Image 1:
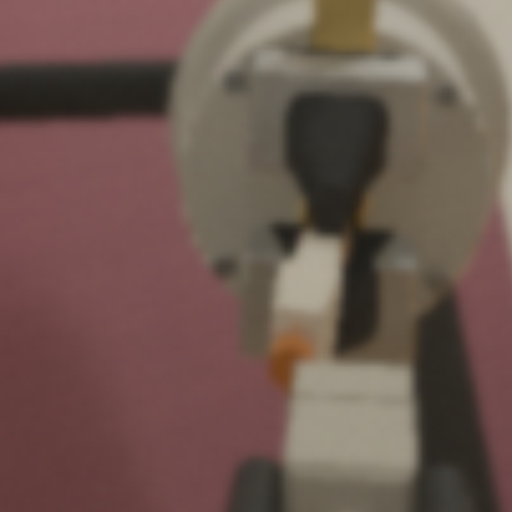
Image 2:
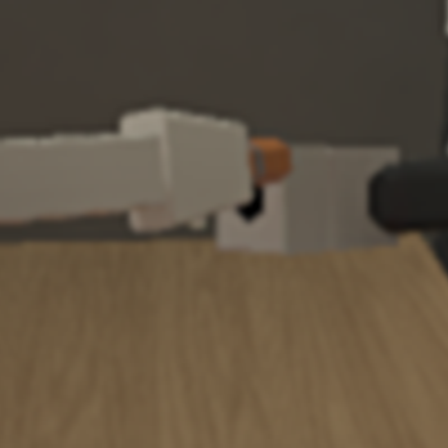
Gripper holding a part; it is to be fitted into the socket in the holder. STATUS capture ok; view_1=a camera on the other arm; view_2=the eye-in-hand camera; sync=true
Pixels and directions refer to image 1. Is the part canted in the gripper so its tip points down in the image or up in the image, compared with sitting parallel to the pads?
Up
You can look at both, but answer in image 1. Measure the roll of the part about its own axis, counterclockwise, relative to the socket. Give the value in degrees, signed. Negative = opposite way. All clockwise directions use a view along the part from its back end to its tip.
+5
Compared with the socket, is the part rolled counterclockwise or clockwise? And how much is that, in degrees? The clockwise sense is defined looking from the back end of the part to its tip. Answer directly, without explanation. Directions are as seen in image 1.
Counterclockwise, 5°
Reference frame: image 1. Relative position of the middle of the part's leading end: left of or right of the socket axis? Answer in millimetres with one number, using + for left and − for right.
+8
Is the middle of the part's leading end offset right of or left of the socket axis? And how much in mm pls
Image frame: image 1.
Left, 8 mm
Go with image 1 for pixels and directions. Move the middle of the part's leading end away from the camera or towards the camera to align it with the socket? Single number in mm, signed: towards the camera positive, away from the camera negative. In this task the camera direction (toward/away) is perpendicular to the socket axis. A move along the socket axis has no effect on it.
-4
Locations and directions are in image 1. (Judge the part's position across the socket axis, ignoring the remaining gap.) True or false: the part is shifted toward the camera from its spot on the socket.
True
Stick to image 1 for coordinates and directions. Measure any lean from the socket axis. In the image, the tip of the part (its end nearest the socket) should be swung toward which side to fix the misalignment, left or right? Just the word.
right
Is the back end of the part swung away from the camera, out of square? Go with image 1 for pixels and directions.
Yes
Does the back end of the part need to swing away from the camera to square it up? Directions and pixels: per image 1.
No
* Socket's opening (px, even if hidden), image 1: [351, 423]
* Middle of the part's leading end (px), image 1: [288, 369]
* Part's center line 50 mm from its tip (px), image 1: [323, 253]
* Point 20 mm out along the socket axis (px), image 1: [354, 351]
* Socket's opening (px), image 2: [248, 199]
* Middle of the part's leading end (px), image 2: [278, 160]
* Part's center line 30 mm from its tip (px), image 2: [71, 177]
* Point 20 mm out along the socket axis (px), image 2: [125, 202]
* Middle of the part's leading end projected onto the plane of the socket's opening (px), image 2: [290, 161]
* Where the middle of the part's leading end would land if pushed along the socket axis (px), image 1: [287, 377]
